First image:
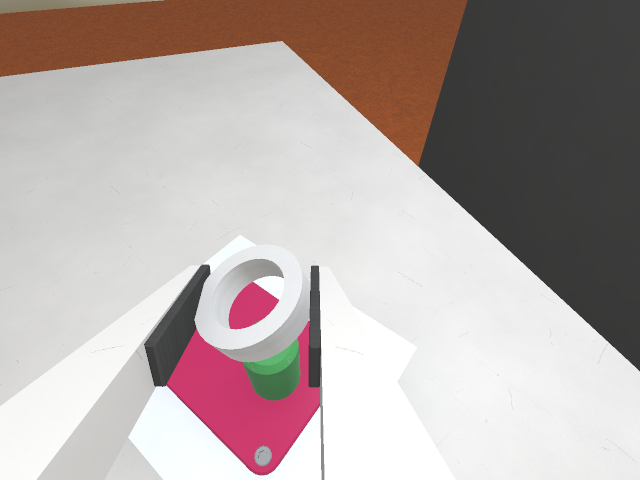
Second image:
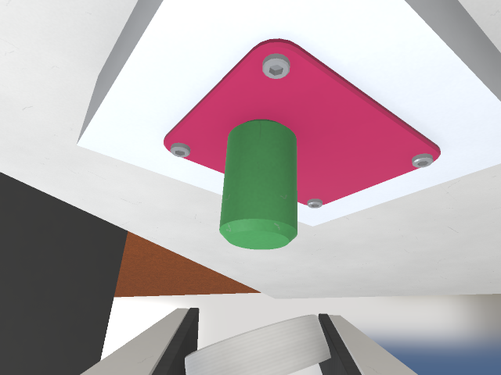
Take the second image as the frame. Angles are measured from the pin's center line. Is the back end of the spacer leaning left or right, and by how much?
Right, 19°
